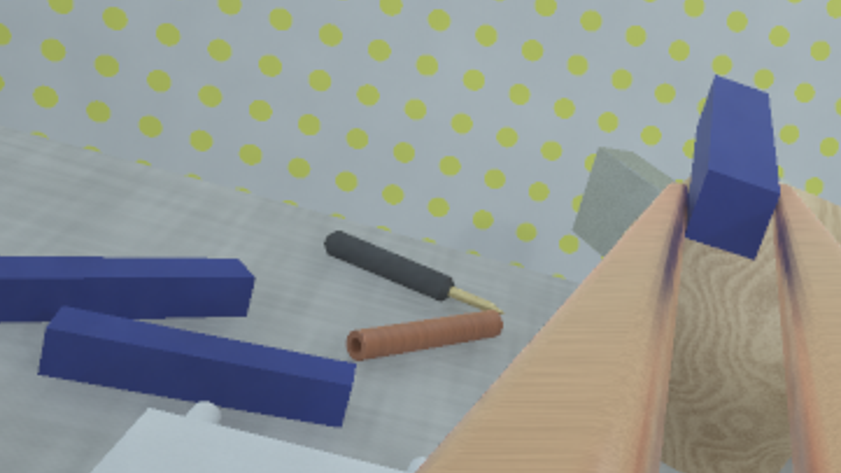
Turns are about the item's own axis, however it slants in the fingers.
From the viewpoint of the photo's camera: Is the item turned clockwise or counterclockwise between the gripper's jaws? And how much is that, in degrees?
Clockwise, 19°
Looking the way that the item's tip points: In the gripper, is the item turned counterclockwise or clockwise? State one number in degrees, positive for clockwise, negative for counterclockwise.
+19
